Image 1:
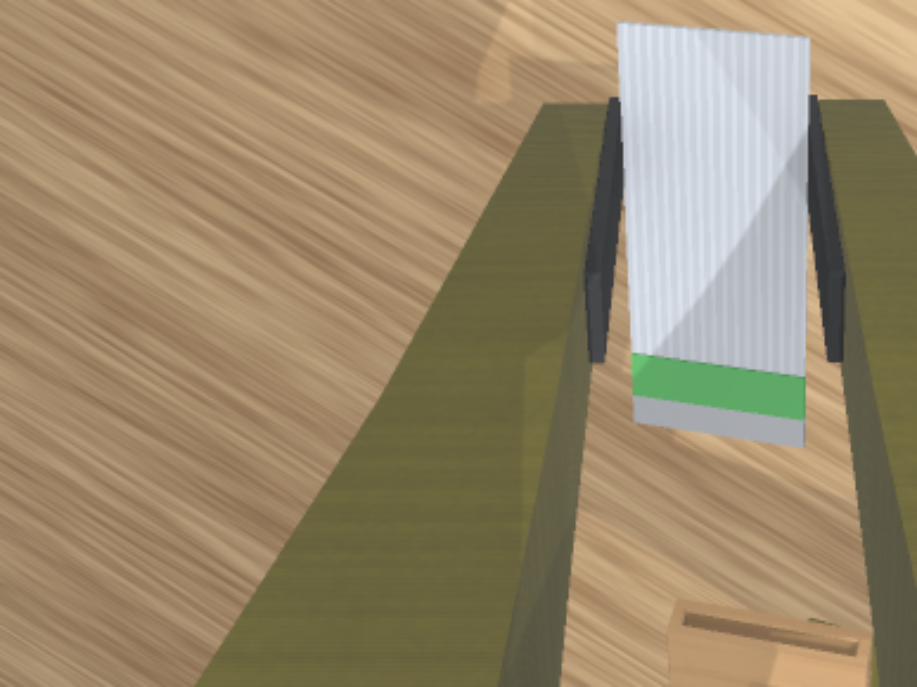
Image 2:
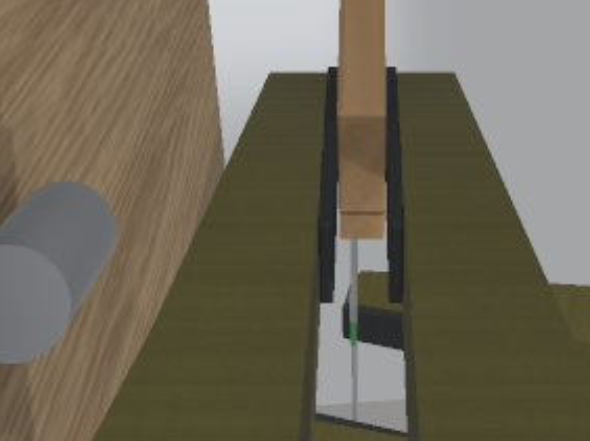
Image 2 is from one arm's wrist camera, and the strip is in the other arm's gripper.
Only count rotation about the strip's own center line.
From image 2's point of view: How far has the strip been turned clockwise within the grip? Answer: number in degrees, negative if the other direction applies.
-13
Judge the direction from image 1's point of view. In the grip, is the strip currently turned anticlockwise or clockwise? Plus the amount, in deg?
Clockwise, 13 degrees
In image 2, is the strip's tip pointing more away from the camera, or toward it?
Toward
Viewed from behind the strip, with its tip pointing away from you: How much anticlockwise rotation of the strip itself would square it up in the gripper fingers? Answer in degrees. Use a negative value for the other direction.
13
